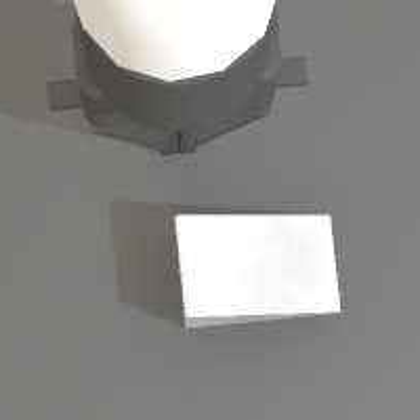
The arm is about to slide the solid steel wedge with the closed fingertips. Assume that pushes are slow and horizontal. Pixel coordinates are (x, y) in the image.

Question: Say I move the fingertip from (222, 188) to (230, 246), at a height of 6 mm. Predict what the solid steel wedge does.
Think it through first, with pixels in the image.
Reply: In the image, it goes mostly down.
The center of mass is at (236, 269).
The push's line passes through the center of mass.
Pushing down, through the center of mass, slides it with almost no turn.
Answer: It slides along with almost no turn.
